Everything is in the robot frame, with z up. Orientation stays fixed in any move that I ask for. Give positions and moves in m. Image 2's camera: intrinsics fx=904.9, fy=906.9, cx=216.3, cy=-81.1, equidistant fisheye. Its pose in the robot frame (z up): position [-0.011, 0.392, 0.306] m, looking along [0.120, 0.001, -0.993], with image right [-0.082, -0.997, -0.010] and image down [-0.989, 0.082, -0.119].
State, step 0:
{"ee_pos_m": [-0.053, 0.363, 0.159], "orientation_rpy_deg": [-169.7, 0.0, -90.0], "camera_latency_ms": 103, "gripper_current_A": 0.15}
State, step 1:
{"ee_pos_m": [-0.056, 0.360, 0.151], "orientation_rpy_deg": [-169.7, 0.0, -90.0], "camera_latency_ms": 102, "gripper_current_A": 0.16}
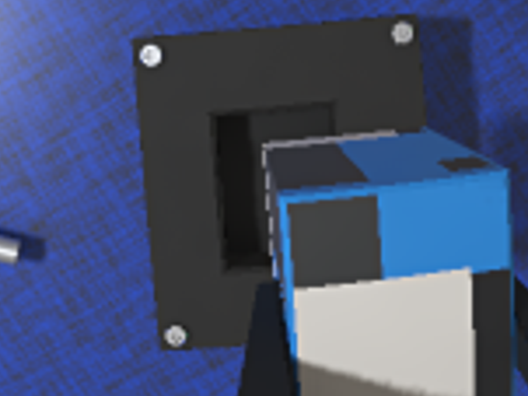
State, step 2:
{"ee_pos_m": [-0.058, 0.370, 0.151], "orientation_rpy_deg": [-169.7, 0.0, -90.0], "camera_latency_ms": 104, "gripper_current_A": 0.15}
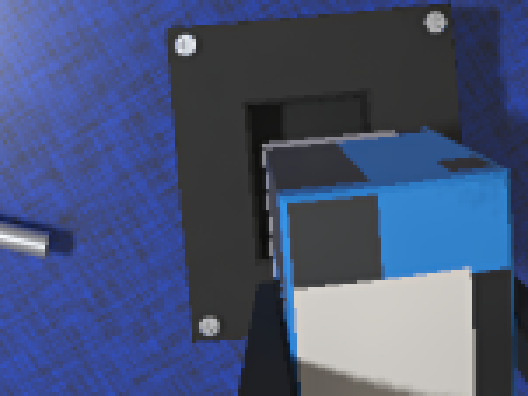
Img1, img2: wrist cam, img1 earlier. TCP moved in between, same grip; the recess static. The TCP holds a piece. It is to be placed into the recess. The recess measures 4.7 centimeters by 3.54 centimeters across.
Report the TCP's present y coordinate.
0.370
